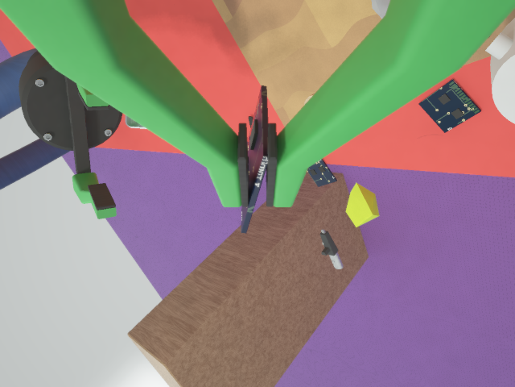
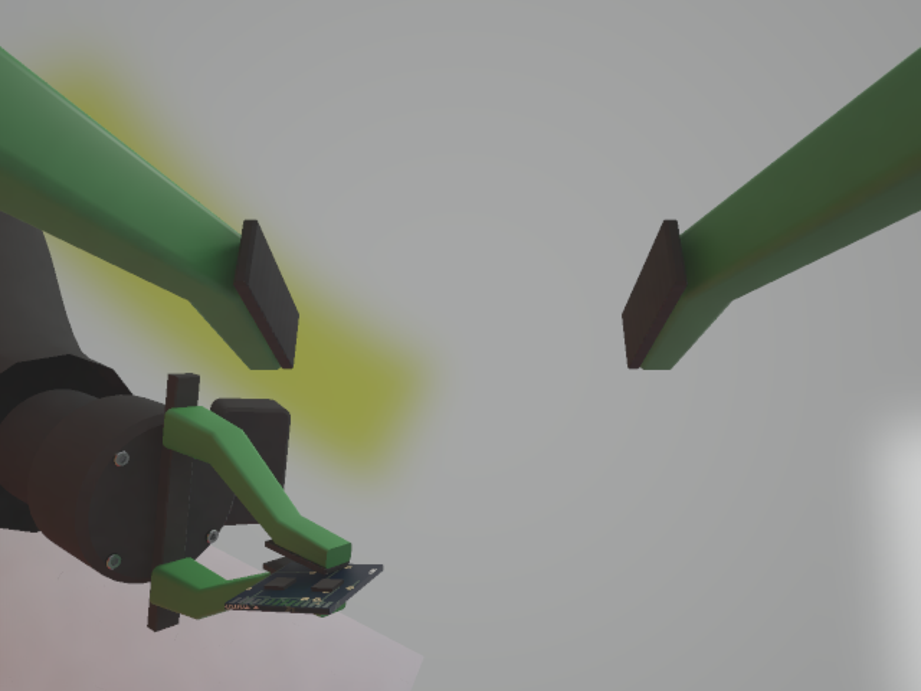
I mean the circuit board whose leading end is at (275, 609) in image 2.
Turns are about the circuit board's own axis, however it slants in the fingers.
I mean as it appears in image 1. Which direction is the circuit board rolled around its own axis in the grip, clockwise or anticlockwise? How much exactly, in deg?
clockwise, 11.9°

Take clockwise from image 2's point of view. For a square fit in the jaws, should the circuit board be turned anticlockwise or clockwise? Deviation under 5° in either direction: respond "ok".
clockwise

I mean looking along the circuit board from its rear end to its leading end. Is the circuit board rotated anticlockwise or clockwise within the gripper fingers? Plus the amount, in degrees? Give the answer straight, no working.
clockwise, 11.9°

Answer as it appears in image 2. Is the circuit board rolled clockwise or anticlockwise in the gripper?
anticlockwise
